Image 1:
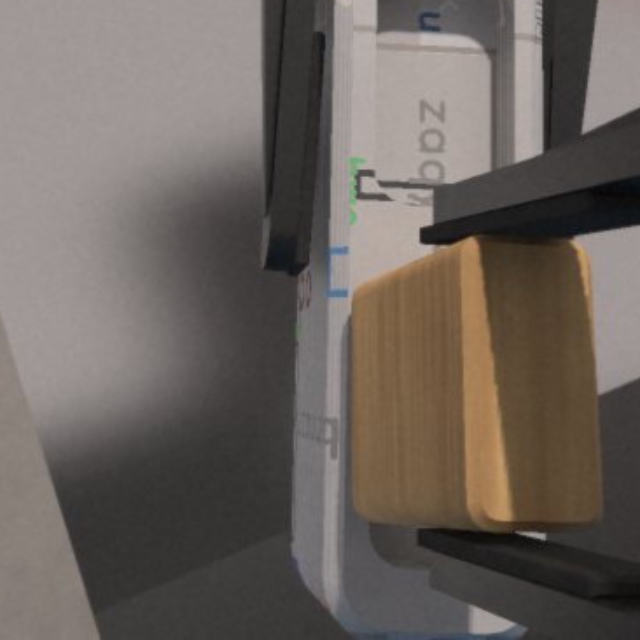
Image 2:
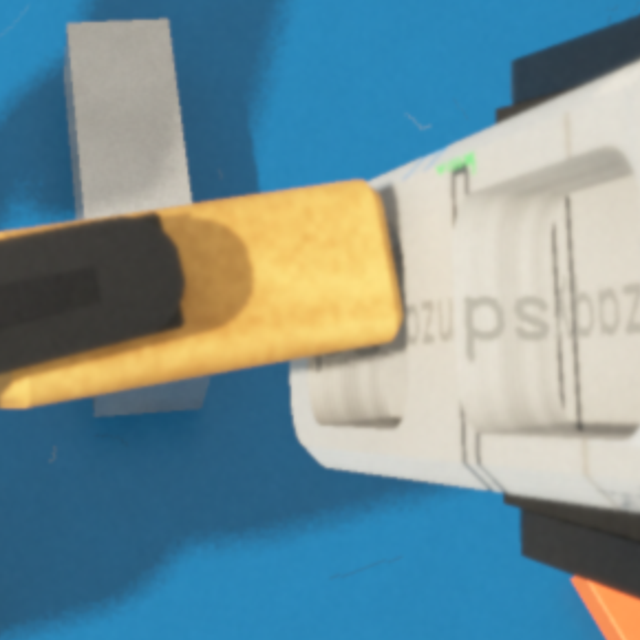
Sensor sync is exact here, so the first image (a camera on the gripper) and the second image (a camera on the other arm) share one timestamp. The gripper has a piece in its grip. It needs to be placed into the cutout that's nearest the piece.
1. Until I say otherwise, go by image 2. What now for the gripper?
Tilt the piece's back end 9° toward the top of the picture and 6° further from the camera, pivoting on its leading end. Shift the piece 6 mm toward the bottom of the picture and 4 mm further from the camera. Then guide it straight in.
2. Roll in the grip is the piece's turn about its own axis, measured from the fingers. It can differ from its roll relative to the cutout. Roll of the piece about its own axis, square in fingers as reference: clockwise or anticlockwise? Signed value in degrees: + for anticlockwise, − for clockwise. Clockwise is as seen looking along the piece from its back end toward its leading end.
0
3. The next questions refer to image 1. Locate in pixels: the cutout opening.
[443, 433]
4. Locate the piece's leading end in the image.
[404, 401]
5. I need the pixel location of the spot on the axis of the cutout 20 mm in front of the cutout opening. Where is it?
[483, 440]
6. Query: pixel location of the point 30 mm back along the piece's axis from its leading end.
[503, 384]
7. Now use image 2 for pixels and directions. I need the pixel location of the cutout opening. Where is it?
[351, 330]
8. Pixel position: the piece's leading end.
[336, 269]
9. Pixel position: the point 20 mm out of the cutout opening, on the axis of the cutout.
[167, 330]
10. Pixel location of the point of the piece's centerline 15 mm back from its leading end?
[200, 291]
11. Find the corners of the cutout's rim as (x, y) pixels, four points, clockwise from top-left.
[305, 249], [402, 215], [410, 430], [309, 425]
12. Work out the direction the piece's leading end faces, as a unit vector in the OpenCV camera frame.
[0.94, -0.12, 0.31]
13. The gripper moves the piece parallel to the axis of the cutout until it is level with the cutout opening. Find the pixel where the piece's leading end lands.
[361, 269]
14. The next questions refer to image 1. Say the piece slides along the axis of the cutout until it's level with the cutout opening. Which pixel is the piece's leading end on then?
[400, 400]
